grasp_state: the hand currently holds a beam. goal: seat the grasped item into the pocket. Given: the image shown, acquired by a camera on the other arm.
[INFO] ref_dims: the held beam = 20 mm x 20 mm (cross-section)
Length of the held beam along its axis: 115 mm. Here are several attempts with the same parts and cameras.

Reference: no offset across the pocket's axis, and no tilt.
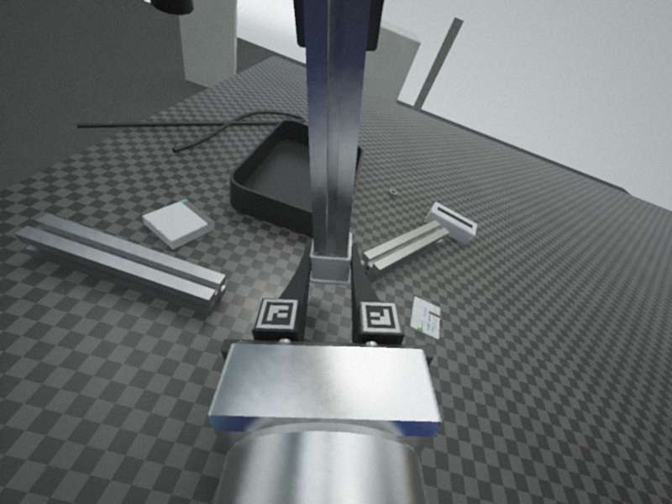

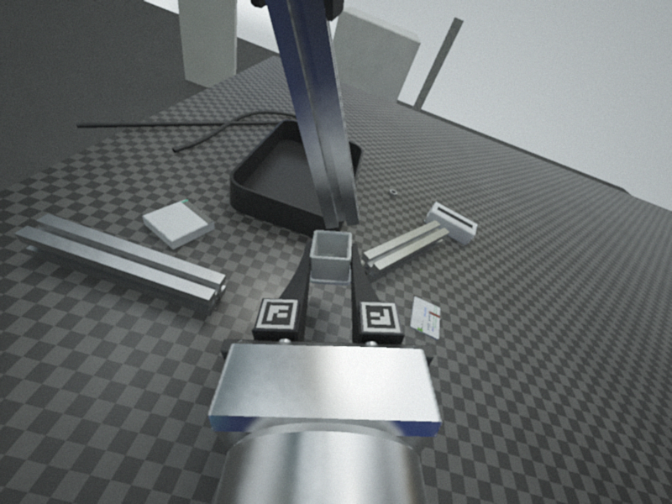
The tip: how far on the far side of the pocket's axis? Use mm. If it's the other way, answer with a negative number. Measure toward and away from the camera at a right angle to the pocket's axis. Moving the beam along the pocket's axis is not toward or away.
12.3
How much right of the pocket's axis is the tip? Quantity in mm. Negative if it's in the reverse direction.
6.1
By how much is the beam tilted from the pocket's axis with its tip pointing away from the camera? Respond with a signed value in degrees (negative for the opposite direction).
-4
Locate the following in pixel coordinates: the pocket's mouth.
(331, 244)
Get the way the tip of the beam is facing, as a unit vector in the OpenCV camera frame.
[0.19, 0.73, 0.66]

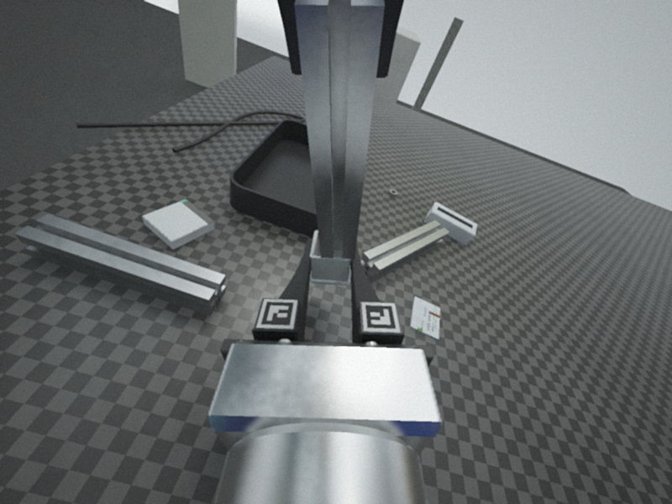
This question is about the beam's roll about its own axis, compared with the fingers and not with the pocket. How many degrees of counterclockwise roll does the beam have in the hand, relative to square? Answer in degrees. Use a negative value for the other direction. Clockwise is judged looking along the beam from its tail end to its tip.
1
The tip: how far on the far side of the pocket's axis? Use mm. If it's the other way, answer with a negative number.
-2.4
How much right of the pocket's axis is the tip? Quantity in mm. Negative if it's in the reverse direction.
4.1
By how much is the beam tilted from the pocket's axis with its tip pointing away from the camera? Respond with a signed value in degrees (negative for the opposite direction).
13
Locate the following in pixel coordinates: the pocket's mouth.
(331, 244)
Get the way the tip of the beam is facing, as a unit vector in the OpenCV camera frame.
[0.00, 0.51, 0.86]

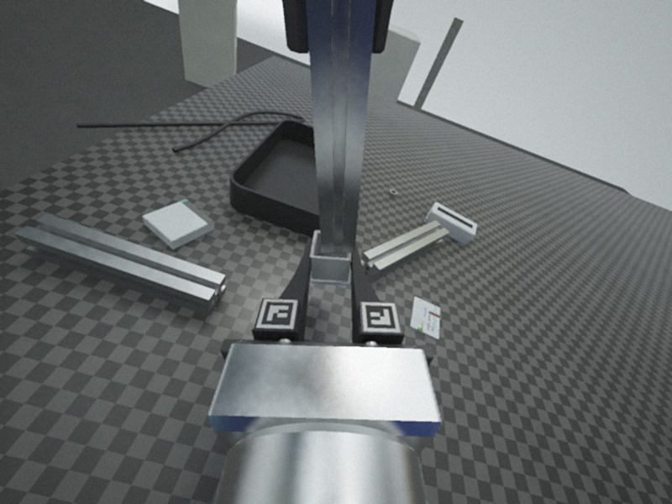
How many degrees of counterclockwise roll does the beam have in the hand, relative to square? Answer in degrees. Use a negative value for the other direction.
-27
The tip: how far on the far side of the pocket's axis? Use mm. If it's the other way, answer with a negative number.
2.1
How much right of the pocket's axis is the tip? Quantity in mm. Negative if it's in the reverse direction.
3.9
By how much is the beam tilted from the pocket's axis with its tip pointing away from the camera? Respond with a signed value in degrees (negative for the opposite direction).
3
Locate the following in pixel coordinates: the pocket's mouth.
(331, 244)
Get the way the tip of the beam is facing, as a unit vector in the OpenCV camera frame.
[0.00, 0.65, 0.76]

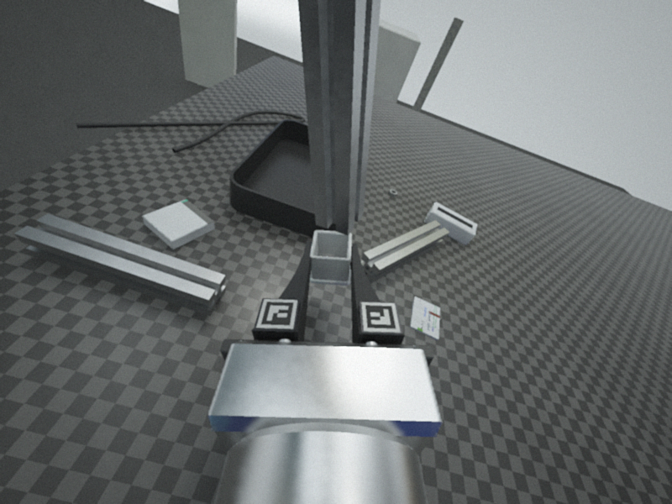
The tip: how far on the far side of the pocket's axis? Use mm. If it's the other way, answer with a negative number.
-0.2
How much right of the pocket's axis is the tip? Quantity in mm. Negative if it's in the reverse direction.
4.3
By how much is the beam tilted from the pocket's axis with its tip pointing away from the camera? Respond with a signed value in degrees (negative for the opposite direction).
0
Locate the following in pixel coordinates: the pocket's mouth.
(331, 244)
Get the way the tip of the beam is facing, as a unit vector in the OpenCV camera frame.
[0.01, 0.69, 0.72]
